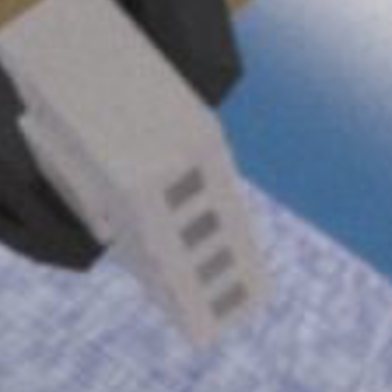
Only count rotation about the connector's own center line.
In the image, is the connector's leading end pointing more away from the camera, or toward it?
toward

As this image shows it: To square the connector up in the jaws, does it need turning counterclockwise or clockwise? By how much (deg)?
counterclockwise, 31.6°

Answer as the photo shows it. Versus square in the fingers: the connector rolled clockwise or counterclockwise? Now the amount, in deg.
clockwise, 31.6°

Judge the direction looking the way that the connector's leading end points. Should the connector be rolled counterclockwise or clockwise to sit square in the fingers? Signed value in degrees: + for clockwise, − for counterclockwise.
31.6

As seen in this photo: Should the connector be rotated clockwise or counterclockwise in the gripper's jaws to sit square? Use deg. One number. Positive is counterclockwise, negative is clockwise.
31.6
